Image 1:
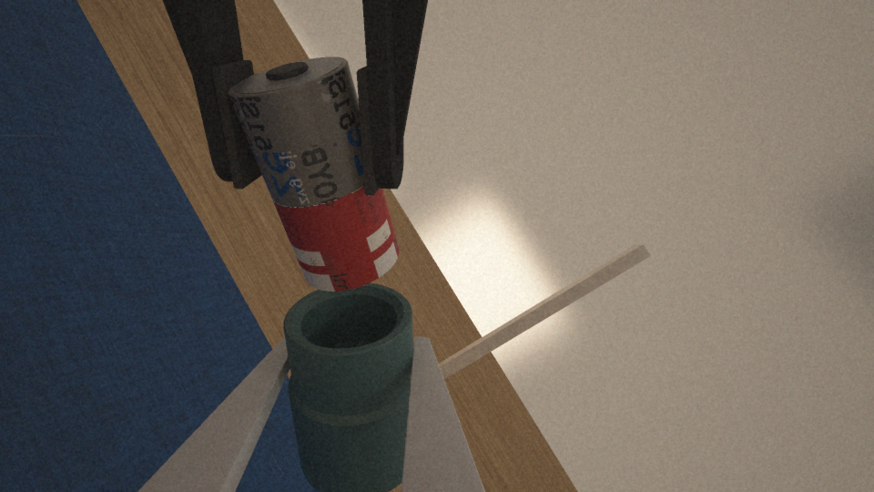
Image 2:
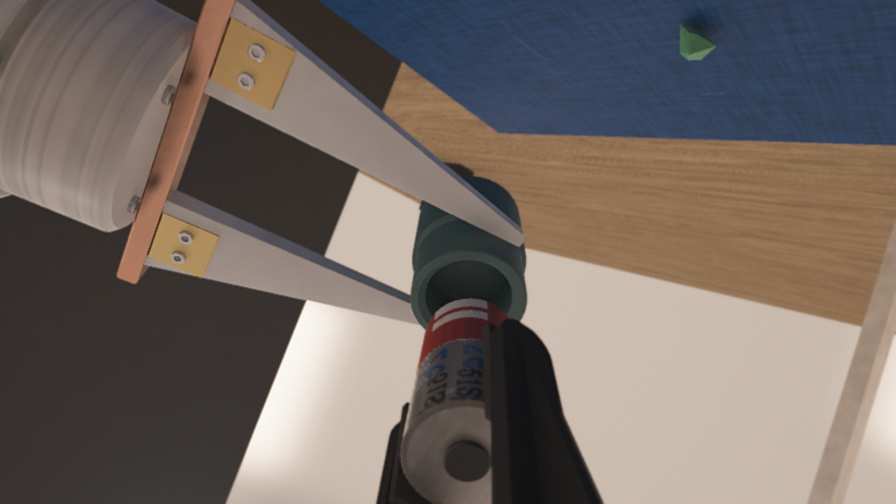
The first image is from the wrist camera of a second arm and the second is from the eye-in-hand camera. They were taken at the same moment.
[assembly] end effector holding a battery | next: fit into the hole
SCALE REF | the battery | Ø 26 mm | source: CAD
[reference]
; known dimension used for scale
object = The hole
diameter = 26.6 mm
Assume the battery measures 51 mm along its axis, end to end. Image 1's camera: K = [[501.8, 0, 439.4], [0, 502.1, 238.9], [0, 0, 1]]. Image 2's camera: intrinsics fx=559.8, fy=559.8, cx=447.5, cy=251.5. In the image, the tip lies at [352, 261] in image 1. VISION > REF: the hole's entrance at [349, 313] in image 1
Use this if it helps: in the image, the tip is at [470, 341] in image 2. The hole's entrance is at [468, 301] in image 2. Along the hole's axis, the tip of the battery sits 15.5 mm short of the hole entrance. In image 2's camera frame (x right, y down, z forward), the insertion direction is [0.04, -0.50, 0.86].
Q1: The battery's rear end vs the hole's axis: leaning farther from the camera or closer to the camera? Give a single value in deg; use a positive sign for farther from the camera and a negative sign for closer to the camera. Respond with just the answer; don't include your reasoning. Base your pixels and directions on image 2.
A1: -13

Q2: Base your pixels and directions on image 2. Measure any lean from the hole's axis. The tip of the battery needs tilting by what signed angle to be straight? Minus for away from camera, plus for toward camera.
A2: +13°

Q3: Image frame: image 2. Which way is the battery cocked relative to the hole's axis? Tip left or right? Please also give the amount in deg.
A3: 1° right

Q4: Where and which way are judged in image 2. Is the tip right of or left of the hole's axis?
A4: Right

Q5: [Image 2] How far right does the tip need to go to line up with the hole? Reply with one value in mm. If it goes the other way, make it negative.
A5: -0.7

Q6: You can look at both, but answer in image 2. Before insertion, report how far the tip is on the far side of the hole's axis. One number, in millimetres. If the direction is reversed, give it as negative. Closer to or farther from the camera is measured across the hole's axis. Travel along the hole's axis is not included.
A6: 2.5

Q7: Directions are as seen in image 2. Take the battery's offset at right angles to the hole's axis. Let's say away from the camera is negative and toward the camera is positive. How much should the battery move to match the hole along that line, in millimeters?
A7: +2.5 mm
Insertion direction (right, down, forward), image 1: [0.00, 0.90, 0.43]
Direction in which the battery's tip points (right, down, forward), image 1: [0.18, 0.83, 0.53]
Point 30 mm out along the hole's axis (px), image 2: [467, 370]
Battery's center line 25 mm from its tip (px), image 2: [469, 389]
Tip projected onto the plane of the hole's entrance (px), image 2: [470, 308]
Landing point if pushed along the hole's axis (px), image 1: [356, 310]
